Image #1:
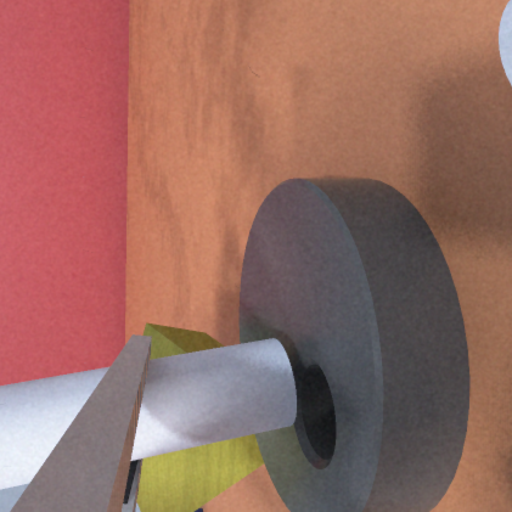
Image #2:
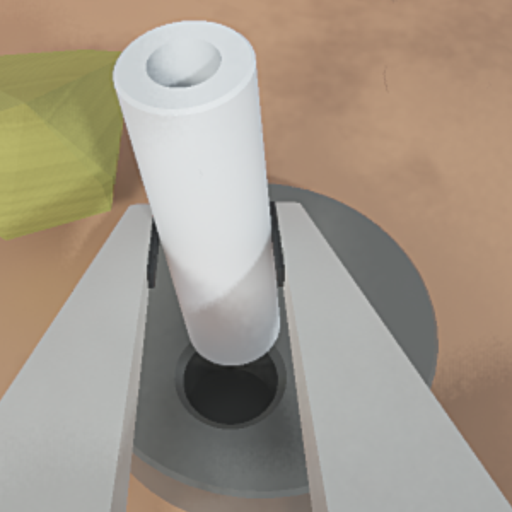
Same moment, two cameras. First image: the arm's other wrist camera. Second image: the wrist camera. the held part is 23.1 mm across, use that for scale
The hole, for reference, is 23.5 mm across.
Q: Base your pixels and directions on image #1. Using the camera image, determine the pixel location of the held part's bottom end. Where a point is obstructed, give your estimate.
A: (280, 381)
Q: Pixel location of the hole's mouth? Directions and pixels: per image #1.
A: (311, 412)
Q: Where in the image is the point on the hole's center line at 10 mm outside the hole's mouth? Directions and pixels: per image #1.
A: (275, 416)
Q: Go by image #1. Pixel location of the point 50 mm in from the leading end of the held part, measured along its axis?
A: (88, 419)
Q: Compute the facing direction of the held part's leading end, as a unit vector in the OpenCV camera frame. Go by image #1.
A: [0.95, -0.11, 0.29]
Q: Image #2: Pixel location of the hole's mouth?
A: (230, 375)
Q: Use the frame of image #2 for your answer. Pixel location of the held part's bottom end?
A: (233, 323)
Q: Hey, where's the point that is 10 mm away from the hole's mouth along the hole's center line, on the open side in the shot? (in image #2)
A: (230, 355)
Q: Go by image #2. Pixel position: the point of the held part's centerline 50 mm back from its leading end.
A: (208, 194)
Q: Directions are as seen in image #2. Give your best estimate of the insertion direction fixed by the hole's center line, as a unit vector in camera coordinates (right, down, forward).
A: [0.00, 0.63, 0.78]
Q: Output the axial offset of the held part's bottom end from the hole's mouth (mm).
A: 4.1 mm
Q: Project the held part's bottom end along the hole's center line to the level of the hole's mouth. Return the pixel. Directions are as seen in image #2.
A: (233, 331)
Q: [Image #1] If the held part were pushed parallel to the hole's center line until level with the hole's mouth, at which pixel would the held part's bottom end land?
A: (294, 380)
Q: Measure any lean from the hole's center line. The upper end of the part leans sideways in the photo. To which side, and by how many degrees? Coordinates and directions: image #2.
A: Left, 6°
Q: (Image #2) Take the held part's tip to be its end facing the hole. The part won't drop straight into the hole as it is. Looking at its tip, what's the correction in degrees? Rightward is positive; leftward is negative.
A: -6°
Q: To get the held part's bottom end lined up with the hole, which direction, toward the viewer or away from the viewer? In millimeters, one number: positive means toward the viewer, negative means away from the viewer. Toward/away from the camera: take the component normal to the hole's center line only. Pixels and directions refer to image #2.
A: 12.2
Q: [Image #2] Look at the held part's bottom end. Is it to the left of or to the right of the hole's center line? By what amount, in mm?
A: Right, 0.9 mm
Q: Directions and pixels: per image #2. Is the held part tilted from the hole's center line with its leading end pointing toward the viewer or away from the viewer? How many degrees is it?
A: 0°
